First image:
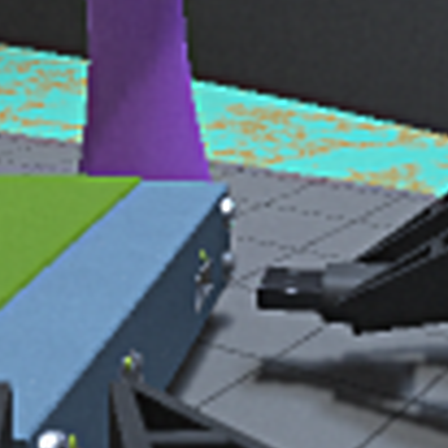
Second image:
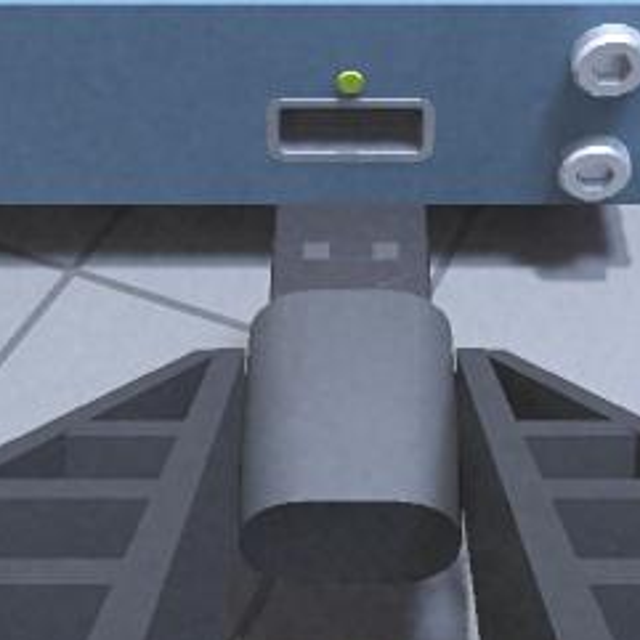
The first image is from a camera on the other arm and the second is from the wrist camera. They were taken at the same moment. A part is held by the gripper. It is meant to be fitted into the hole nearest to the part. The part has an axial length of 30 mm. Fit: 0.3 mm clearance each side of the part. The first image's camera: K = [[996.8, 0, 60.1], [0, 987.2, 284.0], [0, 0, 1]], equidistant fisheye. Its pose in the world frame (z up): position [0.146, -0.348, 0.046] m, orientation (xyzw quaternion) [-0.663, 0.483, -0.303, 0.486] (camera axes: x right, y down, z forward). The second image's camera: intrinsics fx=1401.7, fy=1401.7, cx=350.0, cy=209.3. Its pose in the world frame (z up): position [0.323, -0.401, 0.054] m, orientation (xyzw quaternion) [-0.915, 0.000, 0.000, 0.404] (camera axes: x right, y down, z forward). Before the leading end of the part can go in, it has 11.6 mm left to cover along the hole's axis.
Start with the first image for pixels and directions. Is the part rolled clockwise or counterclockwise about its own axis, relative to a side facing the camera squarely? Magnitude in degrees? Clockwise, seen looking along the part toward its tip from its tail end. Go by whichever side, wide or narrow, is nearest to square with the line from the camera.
Unclear from this view: probably between 3° counterclockwise and 36° counterclockwise. I'd look again from closer, or from another side.
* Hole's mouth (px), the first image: (203, 283)
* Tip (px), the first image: (262, 287)
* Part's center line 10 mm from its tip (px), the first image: (313, 290)
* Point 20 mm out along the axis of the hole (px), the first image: (305, 290)
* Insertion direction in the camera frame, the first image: [-0.93, -0.06, 0.35]
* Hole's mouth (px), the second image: (350, 130)
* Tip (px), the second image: (350, 221)
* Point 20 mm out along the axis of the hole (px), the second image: (350, 297)
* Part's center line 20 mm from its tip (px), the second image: (350, 416)
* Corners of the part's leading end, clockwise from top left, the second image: (275, 200), (426, 201), (424, 242), (277, 241)
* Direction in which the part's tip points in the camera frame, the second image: [0.00, -0.67, 0.74]
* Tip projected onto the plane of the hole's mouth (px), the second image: (350, 130)
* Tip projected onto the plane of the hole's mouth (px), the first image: (203, 283)
